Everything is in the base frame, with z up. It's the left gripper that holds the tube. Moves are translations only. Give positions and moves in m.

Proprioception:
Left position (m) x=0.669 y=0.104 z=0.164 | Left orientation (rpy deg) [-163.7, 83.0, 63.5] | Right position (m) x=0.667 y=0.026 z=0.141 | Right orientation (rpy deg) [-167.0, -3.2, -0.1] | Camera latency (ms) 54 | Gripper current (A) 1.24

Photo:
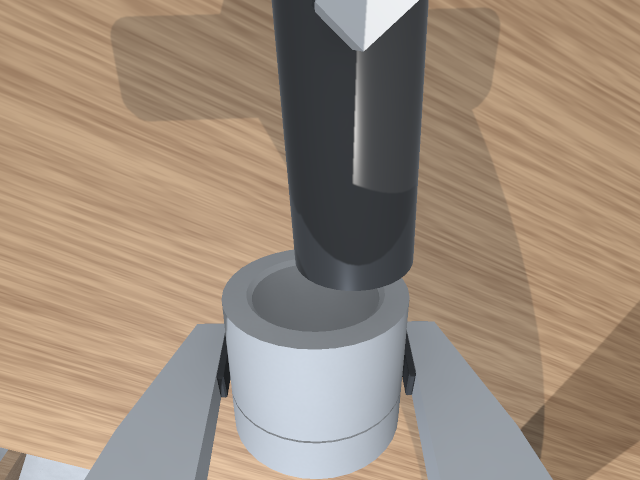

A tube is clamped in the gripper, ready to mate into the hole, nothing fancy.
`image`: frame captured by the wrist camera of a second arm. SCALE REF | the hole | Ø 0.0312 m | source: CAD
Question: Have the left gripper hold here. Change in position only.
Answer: x=0.000 y=0.000 z=0.000
